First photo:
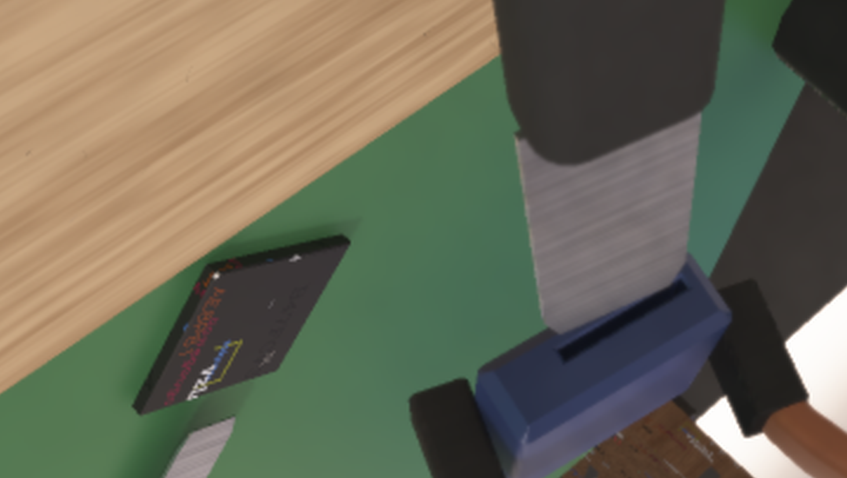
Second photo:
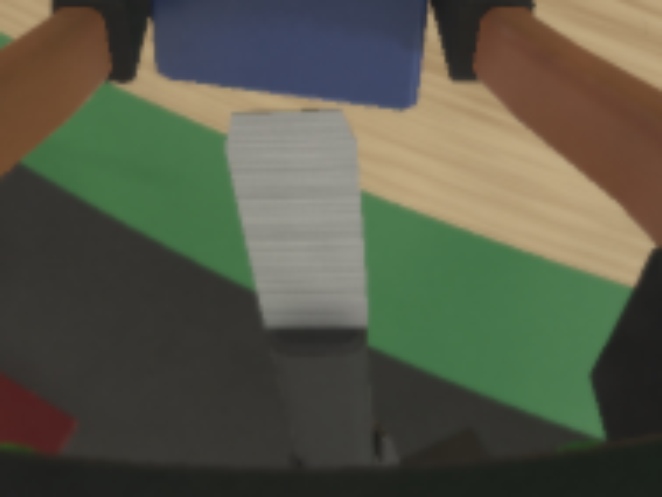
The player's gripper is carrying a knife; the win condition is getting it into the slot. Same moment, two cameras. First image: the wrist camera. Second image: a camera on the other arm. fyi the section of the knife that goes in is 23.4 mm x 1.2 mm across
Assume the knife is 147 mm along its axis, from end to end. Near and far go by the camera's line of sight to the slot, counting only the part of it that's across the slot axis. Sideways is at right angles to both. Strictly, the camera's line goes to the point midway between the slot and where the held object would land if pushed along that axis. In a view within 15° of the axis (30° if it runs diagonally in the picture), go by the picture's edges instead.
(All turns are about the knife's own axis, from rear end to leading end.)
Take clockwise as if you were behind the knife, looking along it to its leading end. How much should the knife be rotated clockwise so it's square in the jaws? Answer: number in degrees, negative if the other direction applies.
24.7
